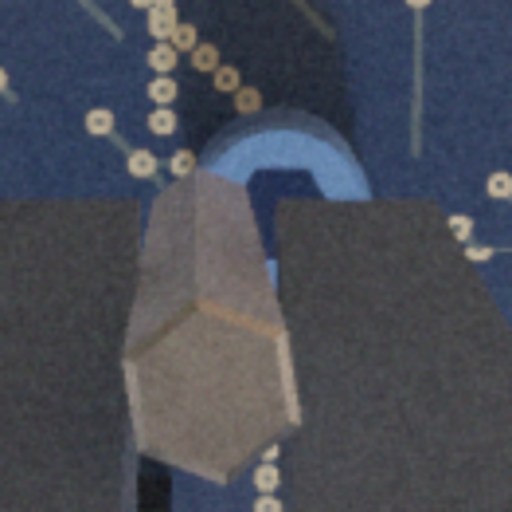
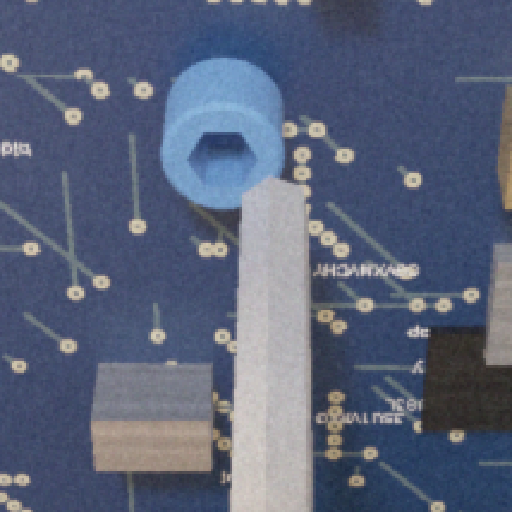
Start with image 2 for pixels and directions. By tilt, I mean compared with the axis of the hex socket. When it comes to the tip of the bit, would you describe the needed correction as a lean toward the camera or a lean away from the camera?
Away
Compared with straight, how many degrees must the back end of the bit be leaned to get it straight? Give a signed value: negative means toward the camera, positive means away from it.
-4°
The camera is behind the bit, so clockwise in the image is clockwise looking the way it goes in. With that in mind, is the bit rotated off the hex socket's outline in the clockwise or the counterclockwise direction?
It's rotated off in the clockwise direction.
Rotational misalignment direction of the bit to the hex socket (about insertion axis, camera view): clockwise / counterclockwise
clockwise
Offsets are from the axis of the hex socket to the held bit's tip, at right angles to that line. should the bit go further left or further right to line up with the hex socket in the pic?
further left
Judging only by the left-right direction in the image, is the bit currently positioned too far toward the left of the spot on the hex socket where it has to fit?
No
